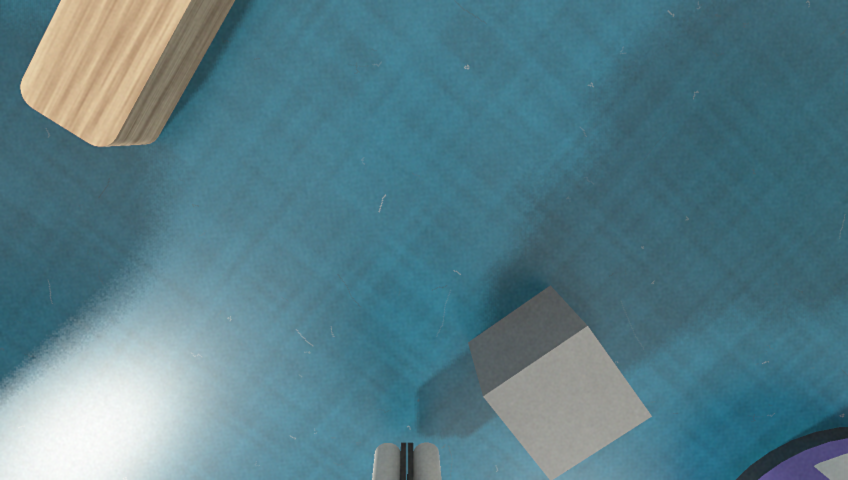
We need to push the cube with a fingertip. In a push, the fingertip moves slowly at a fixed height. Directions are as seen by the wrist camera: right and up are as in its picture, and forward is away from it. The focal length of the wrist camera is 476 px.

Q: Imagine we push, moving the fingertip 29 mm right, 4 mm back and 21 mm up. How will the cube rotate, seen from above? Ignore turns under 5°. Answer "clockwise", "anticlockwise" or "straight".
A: straight

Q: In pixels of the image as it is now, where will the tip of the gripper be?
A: [515, 397]

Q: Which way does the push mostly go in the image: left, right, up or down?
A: right

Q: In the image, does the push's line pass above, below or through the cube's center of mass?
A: Through it
